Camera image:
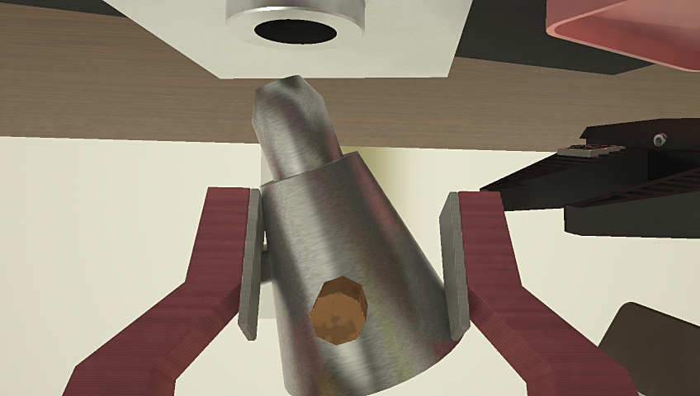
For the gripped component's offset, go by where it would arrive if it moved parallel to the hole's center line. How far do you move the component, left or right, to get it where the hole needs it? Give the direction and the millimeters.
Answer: 4 mm right
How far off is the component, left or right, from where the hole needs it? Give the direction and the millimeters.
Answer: 4 mm left
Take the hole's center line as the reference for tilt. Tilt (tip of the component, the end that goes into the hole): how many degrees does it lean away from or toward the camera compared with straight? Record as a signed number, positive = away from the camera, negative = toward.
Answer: -5°
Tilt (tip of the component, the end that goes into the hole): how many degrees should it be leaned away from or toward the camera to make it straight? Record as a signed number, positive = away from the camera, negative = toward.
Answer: 5°
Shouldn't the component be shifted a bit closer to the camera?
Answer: Yes
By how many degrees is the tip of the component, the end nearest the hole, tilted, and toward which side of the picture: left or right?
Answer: 21° to the left
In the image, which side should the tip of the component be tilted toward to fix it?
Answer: Right
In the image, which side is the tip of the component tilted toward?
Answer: Left
